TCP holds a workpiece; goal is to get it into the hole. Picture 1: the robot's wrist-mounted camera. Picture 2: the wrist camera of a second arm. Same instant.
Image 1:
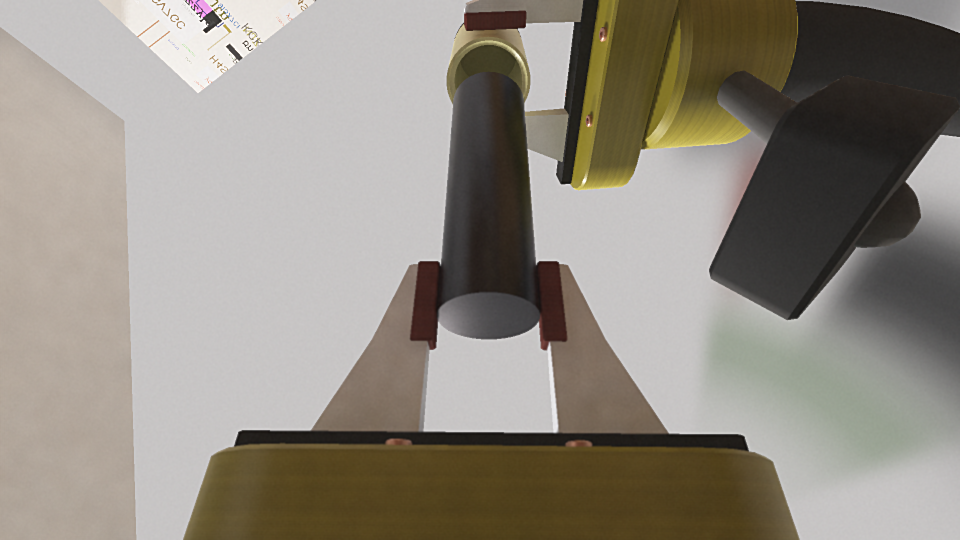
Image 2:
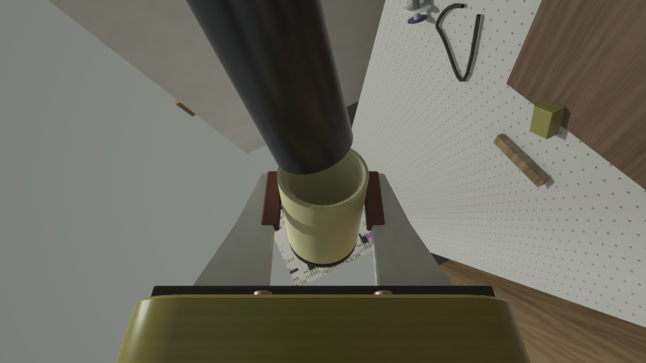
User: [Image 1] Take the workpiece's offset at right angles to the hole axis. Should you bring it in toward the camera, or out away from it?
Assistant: In toward the camera

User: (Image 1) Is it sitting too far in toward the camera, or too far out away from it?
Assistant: Too far out away from it

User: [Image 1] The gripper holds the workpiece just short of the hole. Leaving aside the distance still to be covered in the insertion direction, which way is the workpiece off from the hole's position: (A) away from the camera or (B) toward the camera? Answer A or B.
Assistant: A

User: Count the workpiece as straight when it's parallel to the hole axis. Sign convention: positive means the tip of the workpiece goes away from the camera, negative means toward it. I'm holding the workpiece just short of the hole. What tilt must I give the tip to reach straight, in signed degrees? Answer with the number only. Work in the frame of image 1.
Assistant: 15

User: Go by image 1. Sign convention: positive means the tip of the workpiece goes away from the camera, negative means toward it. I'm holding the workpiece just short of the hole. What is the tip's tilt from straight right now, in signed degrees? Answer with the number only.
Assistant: -15
